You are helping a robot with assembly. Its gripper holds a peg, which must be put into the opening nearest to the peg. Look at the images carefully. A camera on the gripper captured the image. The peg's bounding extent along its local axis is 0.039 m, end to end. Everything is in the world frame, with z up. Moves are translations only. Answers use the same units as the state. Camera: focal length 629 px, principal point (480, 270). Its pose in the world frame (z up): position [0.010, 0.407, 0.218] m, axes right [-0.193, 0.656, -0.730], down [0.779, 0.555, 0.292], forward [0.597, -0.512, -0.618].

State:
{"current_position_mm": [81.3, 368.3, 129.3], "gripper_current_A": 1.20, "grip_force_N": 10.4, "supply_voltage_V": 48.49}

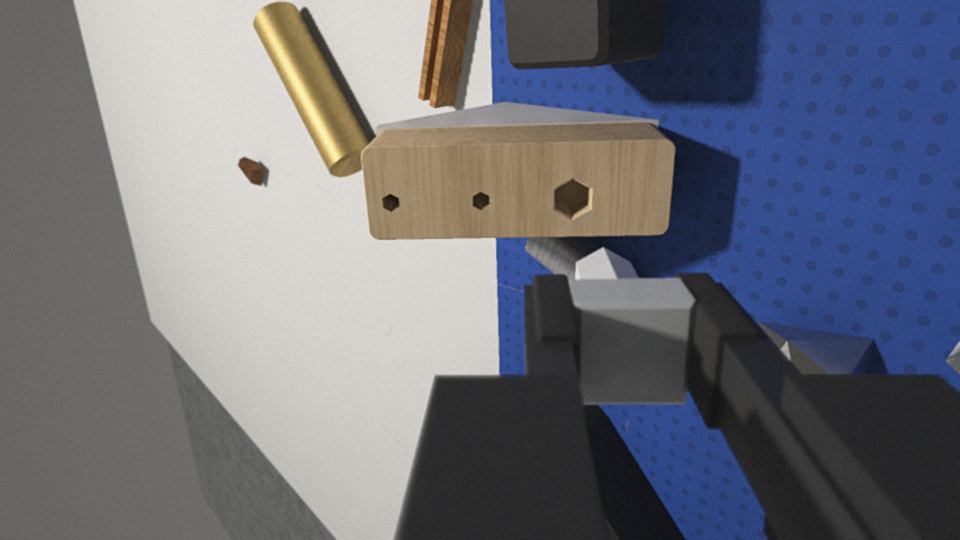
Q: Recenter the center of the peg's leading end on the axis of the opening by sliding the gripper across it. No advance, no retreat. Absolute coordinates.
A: [89.4, 372.3, 128.2]

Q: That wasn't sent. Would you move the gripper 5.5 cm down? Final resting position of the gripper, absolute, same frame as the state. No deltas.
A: [81.3, 368.3, 74.3]
